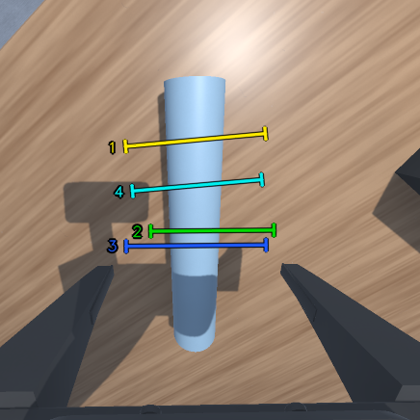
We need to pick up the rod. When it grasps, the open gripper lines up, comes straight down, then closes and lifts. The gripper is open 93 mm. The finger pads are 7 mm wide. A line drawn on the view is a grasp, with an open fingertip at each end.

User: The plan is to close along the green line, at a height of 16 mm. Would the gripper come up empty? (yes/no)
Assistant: no
